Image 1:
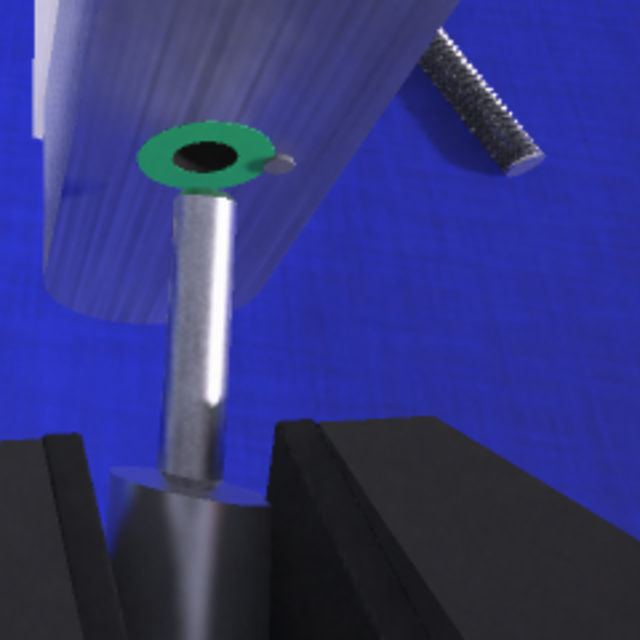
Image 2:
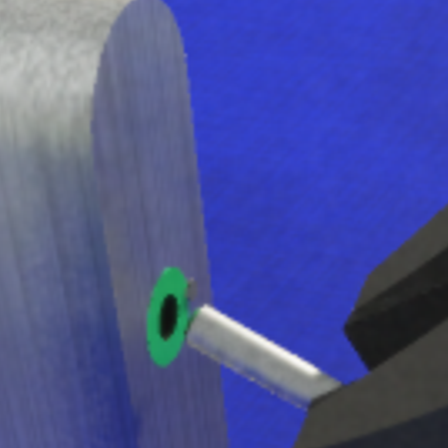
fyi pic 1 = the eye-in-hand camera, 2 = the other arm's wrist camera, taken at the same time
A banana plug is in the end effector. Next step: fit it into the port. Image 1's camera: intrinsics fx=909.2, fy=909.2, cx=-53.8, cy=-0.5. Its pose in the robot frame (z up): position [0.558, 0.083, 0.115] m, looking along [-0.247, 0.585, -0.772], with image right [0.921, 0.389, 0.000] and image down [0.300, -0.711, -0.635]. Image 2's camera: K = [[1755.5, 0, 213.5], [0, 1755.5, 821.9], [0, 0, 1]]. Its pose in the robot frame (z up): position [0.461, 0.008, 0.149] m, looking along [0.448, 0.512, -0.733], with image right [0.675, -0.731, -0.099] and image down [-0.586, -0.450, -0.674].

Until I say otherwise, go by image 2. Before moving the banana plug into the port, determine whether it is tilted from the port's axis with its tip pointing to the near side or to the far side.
Near side
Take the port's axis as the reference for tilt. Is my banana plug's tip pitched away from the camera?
No.
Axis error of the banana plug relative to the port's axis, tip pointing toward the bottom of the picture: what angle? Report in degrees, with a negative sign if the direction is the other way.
-20
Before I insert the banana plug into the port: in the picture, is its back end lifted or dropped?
Dropped
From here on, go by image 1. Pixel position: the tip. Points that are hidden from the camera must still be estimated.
x=206, y=191
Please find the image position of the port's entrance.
x=204, y=157
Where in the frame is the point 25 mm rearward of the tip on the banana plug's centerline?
x=181, y=615
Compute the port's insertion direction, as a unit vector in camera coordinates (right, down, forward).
[0.07, -0.77, 0.63]
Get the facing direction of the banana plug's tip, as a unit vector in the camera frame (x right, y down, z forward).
[0.15, -0.94, 0.32]
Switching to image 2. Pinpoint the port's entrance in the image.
x=168, y=317
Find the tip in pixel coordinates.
x=192, y=321
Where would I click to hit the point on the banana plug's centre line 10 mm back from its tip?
x=281, y=372
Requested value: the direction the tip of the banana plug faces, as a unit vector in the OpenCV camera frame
[-0.85, -0.52, 0.11]
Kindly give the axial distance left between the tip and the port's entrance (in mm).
2.6 mm
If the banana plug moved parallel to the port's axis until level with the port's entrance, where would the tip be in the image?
x=167, y=318
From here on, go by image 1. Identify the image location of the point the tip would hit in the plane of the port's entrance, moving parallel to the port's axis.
x=202, y=157
